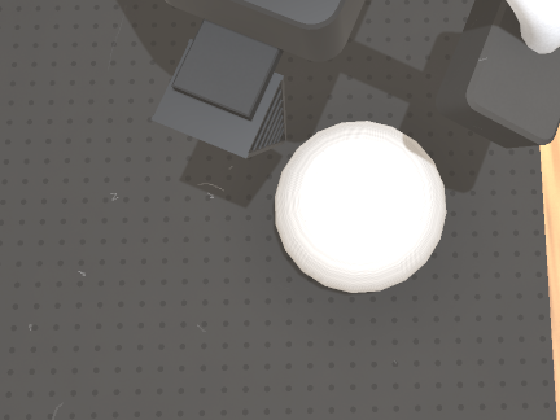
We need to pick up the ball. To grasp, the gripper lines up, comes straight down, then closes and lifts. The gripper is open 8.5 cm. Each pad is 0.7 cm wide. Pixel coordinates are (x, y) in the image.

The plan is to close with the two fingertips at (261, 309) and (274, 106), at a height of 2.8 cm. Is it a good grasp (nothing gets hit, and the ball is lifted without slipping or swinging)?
No
